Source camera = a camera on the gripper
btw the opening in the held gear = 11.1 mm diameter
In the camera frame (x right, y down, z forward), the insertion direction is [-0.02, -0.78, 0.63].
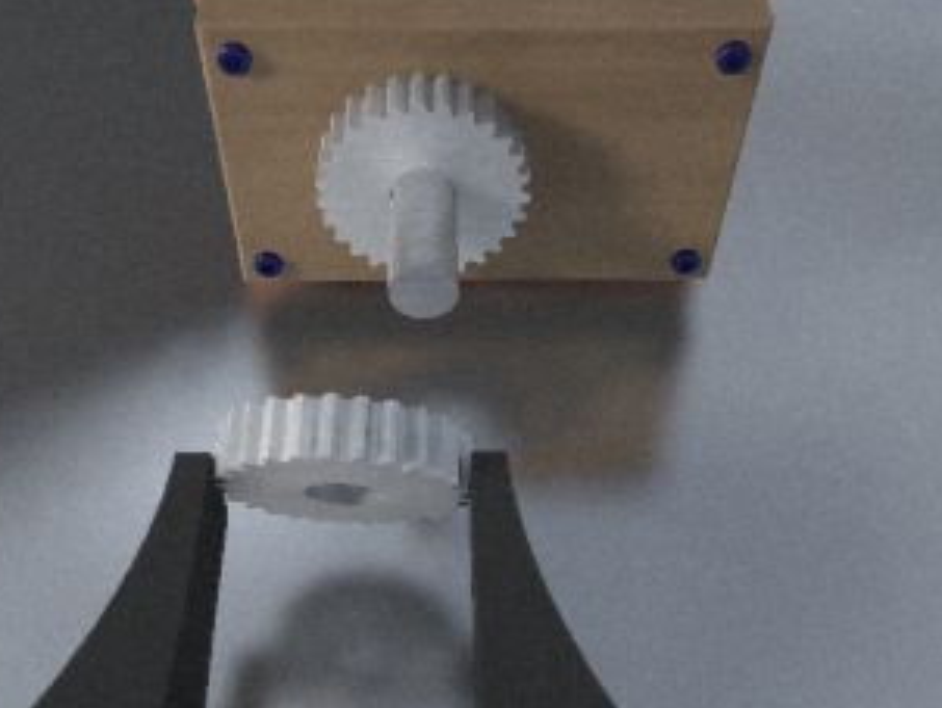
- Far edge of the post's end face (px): (422, 318)
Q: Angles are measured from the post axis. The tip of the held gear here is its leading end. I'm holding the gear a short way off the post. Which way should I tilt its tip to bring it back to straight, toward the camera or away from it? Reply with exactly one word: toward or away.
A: away
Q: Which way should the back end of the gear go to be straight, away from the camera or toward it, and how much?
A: Toward the camera, 21 degrees.
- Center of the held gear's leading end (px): (347, 438)
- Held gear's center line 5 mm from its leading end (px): (344, 471)
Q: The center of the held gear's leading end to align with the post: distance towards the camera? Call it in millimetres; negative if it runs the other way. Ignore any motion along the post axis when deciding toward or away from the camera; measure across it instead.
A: 5.8
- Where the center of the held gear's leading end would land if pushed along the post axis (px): (354, 318)
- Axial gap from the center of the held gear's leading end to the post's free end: 24.1 mm
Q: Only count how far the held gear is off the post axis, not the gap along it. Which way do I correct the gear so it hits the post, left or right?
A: right
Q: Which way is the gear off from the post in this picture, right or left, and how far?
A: Left, 10.6 mm
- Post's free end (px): (423, 293)
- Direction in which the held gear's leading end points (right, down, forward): [0.04, -0.95, 0.32]
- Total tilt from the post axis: 21 degrees
